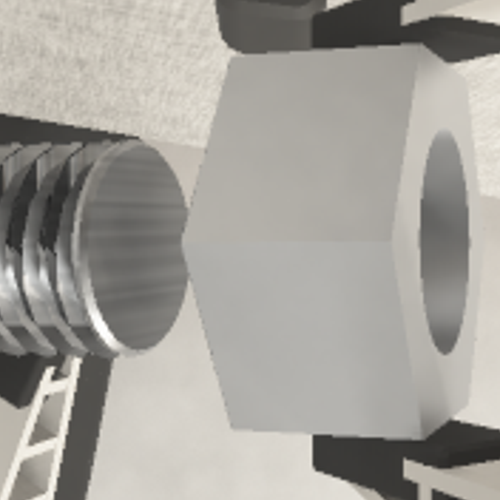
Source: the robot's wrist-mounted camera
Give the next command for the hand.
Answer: Move the gripped hex nut 0.6 mm down in the image and 9.7 mm towards the camera. Then slide it straight on.
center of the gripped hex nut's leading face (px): (270, 242)
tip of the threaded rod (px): (144, 248)
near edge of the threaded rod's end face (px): (87, 248)
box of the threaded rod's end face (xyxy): [88, 146, 190, 350]
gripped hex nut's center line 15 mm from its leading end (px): (398, 241)
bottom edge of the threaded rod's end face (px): (144, 349)
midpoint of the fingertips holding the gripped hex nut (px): (353, 241)
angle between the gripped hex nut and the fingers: 37 degrees
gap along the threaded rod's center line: 10.6 mm
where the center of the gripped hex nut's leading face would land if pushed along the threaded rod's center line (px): (186, 242)
